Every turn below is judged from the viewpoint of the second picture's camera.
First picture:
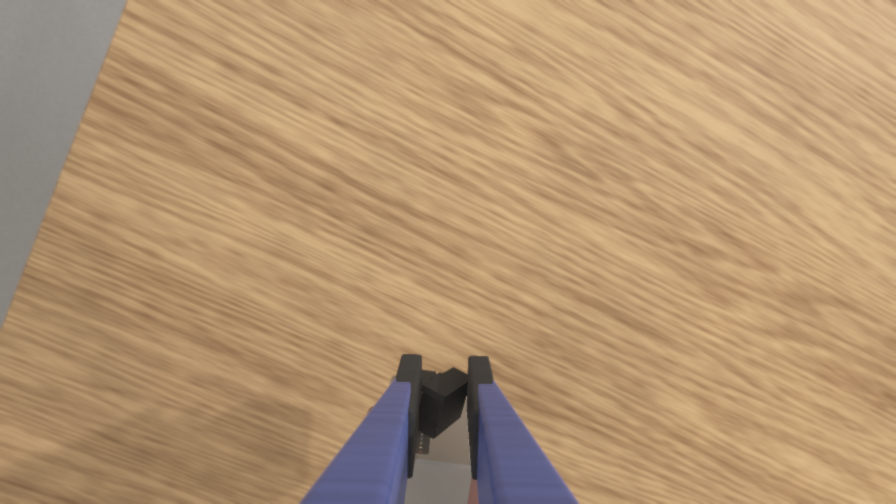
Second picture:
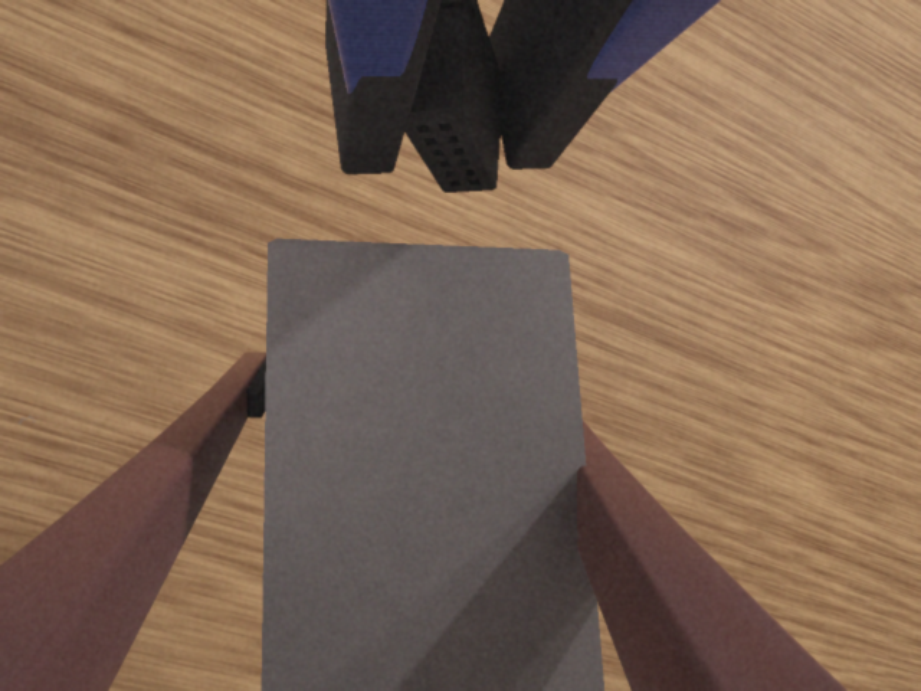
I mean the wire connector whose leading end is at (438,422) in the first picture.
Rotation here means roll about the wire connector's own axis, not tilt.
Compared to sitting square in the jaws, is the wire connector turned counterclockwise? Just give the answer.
yes
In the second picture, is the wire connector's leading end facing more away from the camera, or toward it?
toward
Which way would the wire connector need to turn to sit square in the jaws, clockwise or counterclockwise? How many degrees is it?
clockwise, 29°
